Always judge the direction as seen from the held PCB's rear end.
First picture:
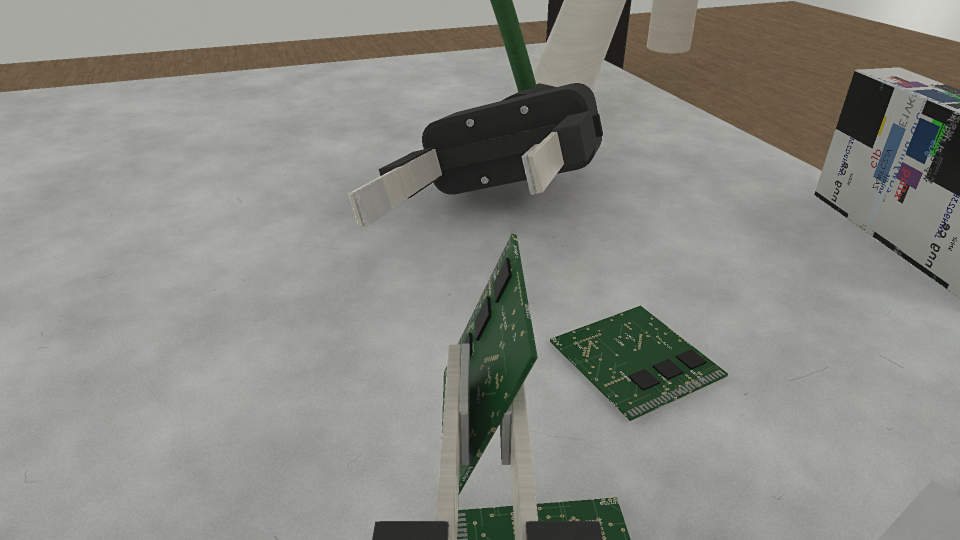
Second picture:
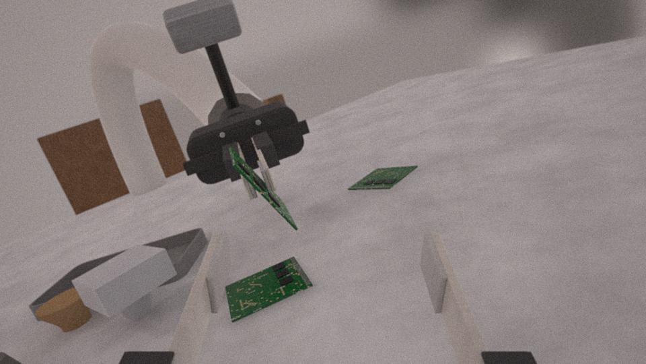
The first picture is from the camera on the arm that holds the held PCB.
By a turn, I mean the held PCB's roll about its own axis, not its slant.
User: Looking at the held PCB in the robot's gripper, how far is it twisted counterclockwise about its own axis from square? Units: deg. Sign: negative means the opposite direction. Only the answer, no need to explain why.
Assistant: -22
